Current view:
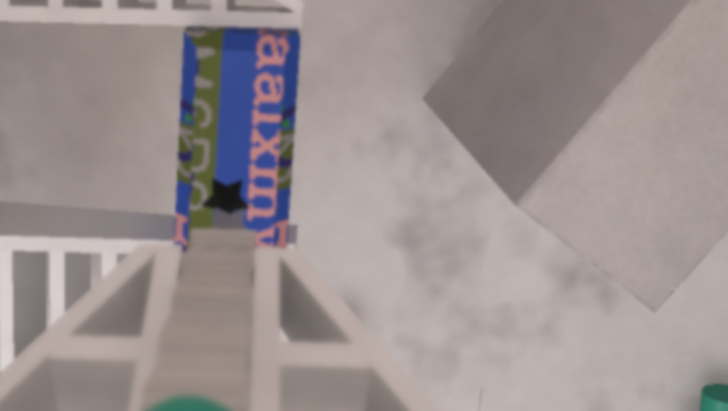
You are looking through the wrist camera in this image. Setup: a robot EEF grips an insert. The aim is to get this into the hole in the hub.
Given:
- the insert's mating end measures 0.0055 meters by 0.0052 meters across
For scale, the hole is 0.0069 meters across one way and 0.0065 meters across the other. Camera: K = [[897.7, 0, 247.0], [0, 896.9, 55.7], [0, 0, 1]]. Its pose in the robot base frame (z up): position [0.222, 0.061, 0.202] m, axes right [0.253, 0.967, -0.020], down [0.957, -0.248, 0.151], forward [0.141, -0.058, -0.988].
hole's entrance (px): (226, 199)
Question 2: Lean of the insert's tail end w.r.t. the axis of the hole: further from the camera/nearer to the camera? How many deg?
nearer, 2.0°
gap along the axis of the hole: 16 mm
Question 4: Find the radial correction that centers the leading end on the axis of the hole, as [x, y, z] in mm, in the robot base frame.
[1.3, -1.5, 0.0]
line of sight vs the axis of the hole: 17.1°
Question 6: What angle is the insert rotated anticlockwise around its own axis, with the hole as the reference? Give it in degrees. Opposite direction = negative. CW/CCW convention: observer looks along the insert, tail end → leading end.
2.1
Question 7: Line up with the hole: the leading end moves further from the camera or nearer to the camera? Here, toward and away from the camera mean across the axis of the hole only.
further
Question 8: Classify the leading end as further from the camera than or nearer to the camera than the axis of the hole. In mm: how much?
nearer, 2 mm
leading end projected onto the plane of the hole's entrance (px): (234, 187)
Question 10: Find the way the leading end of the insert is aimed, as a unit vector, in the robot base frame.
[0.05, -0.01, -1.00]
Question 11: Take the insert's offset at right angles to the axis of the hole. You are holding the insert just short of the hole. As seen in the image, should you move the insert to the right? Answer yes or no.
No
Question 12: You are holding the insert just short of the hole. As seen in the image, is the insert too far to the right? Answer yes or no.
Yes
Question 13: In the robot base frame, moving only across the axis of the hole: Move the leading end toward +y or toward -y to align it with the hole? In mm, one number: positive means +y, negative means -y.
-2
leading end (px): (230, 224)
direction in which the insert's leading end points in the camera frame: [0.03, -0.10, 0.99]
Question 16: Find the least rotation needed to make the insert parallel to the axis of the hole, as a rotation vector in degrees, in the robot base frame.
[0, 2, 0]
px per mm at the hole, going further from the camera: 7.1
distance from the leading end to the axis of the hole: 2 mm
